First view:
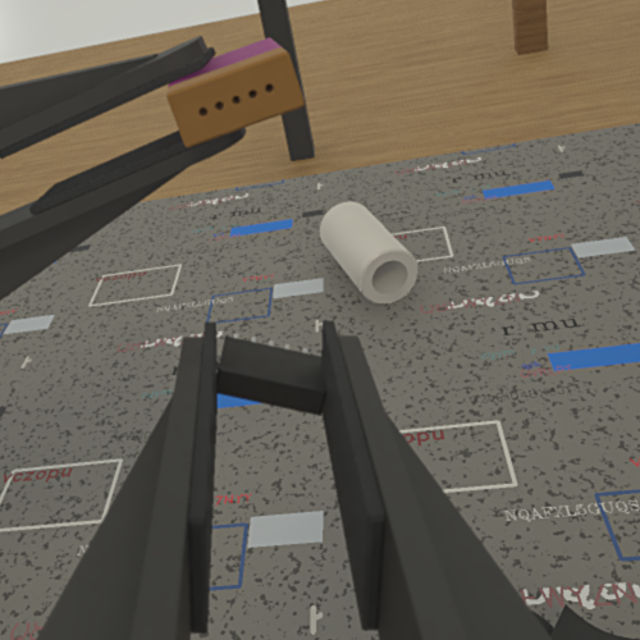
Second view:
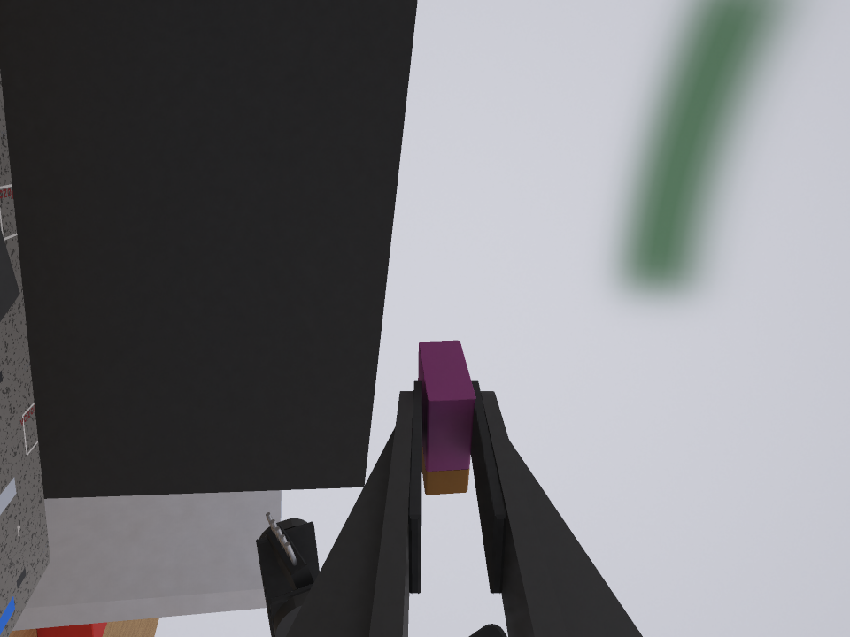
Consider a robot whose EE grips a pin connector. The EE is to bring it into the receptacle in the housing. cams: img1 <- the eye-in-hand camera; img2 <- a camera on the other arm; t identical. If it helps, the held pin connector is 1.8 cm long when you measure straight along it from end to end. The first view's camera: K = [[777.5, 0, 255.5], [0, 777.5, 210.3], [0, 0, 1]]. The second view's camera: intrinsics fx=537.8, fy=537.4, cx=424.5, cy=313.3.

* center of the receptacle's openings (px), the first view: (236, 100)
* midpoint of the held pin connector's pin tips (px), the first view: (271, 343)
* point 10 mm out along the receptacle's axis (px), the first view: (240, 112)
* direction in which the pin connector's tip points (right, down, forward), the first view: [0.03, -0.16, 0.99]
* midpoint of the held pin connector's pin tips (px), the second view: (277, 528)
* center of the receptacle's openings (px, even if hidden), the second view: (440, 460)
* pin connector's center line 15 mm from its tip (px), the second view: (297, 576)
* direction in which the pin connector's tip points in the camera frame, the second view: [-0.16, -0.87, -0.47]
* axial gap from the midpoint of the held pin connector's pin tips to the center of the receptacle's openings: 9 mm
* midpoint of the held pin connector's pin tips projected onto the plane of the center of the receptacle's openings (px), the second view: (271, 497)
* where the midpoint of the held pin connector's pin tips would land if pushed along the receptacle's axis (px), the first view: (265, 317)
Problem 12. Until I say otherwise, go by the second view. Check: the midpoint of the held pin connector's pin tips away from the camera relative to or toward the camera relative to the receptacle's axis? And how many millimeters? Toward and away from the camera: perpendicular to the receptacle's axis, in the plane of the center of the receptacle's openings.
toward, 5 mm
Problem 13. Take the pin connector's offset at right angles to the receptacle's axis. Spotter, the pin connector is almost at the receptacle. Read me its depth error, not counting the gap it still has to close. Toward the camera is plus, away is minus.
+5 mm
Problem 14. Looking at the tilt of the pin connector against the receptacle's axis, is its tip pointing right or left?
left
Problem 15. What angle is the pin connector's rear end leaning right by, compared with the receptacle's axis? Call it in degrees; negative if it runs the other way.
10
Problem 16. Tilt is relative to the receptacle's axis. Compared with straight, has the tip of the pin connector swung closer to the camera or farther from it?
farther
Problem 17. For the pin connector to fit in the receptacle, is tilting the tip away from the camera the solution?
No
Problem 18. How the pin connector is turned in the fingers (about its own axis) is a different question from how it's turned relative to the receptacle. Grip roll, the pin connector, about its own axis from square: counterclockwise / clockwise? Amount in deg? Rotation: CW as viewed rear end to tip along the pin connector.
clockwise, 12°
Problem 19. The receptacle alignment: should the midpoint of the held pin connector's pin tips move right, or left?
right
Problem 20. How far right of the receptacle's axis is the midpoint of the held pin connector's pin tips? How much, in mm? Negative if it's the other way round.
-34
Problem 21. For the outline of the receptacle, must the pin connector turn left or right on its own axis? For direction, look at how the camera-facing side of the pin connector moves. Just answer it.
left
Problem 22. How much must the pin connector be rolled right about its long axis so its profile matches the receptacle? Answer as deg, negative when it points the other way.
-31
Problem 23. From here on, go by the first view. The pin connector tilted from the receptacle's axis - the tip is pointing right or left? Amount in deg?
right, 4°
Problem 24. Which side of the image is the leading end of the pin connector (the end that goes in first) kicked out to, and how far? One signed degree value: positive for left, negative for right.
-4°
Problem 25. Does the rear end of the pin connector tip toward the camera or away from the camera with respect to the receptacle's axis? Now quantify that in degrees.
toward, 9°
